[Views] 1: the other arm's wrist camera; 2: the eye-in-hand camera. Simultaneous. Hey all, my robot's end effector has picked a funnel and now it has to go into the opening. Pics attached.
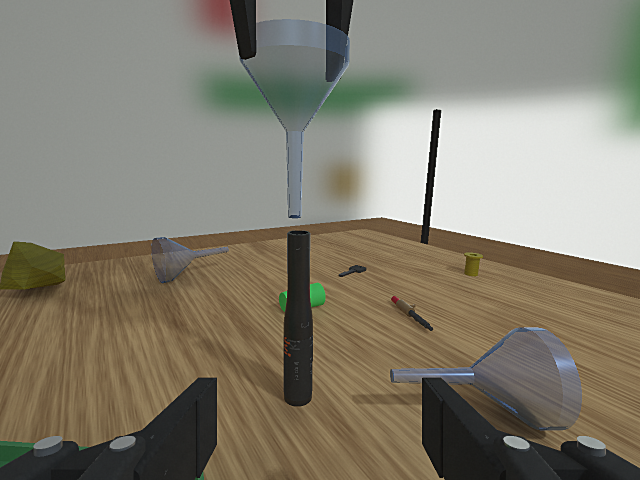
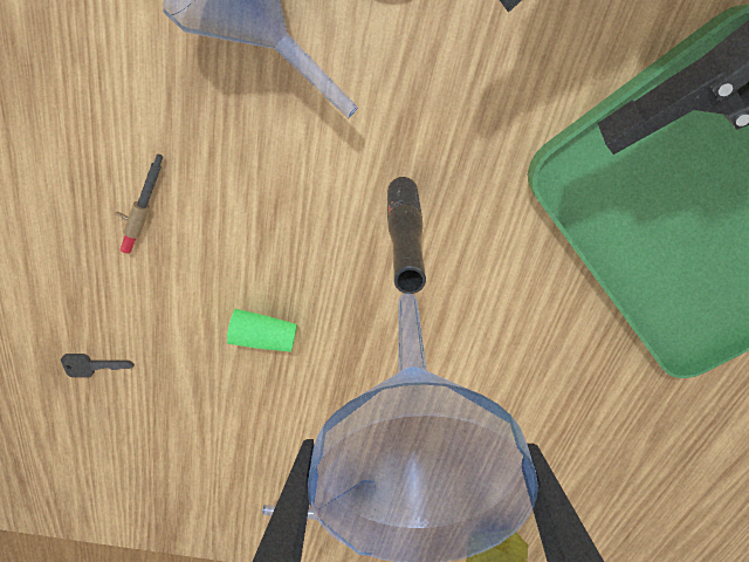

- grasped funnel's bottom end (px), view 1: (294, 217)
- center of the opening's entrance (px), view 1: (298, 232)
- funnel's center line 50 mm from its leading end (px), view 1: (294, 125)
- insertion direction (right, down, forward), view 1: [-0.02, 0.97, 0.24]
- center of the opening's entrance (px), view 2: (409, 280)
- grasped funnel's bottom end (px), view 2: (407, 301)
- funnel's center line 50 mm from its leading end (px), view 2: (413, 384)
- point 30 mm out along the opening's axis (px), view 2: (413, 322)
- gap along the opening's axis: 8.0 mm
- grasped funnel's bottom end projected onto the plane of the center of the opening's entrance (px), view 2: (407, 290)
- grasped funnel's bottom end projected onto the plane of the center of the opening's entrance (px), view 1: (294, 230)
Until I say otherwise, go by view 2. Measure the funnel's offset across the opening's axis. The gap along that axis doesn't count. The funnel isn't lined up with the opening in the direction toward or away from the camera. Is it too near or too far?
Too far
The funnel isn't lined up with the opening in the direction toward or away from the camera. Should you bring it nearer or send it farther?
Nearer
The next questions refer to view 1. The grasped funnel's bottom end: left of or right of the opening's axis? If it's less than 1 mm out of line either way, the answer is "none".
left
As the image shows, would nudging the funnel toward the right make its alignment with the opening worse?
No
